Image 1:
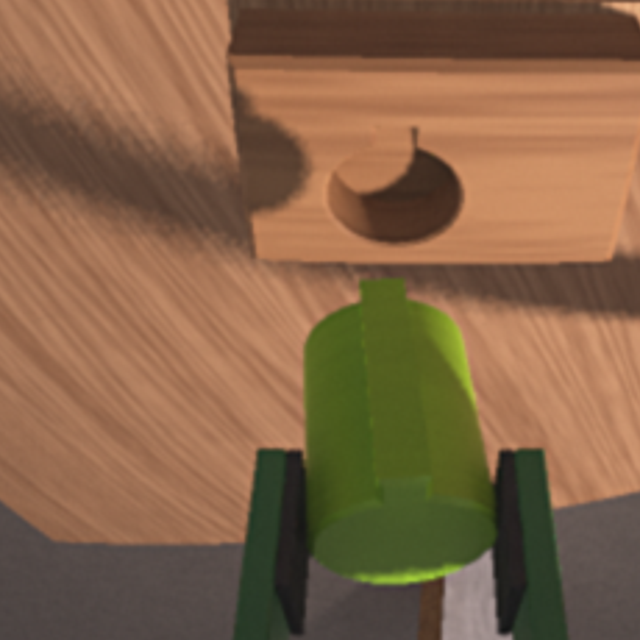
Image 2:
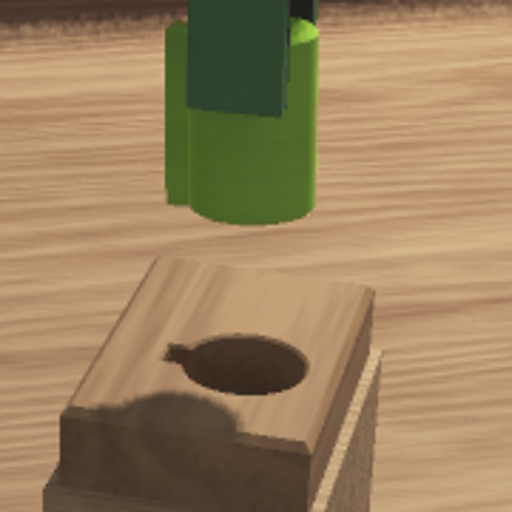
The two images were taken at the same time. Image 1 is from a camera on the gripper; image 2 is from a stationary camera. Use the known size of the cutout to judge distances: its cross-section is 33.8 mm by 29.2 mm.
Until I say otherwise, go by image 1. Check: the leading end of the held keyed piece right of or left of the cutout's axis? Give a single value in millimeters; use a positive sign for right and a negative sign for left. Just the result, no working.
-1.6
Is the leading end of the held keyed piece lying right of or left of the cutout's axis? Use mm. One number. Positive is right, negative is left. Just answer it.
-1.6
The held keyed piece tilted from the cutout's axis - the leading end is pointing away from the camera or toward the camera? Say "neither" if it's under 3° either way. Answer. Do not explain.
away
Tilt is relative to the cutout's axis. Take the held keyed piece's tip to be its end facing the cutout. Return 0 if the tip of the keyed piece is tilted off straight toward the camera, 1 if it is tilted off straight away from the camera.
1
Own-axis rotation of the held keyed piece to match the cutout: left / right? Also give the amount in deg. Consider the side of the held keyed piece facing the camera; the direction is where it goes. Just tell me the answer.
1° right
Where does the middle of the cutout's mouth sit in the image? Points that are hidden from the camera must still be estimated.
(393, 198)
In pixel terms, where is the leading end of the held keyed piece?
(382, 349)
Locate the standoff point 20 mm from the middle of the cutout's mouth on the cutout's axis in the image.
(392, 266)
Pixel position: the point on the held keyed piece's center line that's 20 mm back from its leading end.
(392, 437)
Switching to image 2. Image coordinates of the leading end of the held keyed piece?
(251, 206)
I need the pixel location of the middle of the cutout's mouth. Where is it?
(244, 363)
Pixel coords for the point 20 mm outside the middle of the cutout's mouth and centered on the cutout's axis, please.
(249, 287)
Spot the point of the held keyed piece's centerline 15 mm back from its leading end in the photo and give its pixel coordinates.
(252, 142)
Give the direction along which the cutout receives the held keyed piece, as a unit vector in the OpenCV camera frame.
[-0.05, 0.87, 0.48]
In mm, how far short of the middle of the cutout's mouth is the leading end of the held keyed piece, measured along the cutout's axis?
40.9 mm
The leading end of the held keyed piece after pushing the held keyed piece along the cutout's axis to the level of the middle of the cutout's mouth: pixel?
(242, 366)
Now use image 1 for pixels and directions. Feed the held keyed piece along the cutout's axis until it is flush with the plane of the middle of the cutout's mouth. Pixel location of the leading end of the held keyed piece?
(386, 198)
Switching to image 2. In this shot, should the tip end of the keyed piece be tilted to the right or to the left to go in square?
It should be tilted to the left.
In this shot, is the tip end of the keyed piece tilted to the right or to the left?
It's tilted to the right.
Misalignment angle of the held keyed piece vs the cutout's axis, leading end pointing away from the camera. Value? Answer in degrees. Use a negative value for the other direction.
-6
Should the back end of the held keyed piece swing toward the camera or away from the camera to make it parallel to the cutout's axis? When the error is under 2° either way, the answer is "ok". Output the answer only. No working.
toward
